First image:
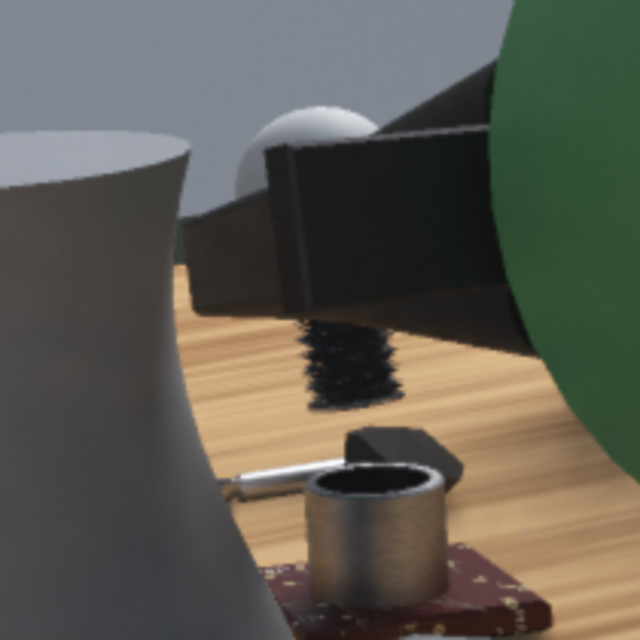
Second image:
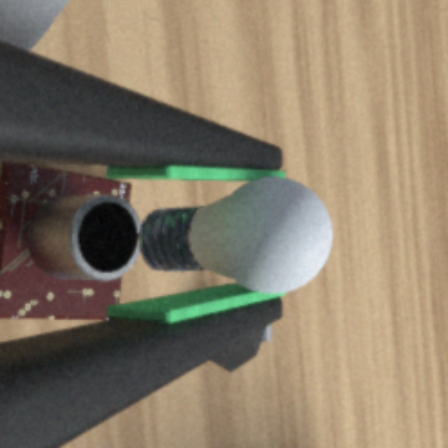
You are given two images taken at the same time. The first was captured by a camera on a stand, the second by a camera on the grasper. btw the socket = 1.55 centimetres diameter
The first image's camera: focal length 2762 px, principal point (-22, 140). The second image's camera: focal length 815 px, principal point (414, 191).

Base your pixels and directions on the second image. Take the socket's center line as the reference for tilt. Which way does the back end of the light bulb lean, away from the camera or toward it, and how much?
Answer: Away from the camera, 9.2 degrees.
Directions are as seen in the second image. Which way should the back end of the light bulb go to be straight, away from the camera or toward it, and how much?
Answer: Toward the camera, 9.2 degrees.
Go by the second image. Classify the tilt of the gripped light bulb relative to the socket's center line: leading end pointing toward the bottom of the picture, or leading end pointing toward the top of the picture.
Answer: Down
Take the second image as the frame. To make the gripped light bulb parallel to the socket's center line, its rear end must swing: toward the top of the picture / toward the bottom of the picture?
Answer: Down
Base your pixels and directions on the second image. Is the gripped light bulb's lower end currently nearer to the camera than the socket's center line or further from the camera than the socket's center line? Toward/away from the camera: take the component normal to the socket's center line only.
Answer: Further
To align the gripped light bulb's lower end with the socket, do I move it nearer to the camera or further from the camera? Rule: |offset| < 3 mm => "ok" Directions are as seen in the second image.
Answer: Nearer
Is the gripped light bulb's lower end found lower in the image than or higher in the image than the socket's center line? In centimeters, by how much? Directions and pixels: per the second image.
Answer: 0.06 cm lower
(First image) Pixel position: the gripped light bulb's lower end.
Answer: (356, 405)
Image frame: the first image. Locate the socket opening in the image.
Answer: (373, 479)
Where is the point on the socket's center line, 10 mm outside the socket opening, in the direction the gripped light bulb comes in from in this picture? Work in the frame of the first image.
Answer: (368, 406)
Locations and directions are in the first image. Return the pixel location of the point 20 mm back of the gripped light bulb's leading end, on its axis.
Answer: (332, 260)
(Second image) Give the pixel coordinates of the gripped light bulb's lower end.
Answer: (158, 240)
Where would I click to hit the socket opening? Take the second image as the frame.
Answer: (108, 237)
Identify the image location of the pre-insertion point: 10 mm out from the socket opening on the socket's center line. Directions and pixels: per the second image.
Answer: (140, 237)
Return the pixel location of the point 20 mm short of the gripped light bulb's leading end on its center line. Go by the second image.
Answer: (235, 236)
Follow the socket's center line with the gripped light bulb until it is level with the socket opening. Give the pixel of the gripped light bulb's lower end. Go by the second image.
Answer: (130, 240)
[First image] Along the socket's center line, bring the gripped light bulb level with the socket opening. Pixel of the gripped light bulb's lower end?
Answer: (360, 469)
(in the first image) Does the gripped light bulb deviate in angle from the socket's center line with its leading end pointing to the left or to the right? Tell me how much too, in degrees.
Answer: 5.9 degrees right
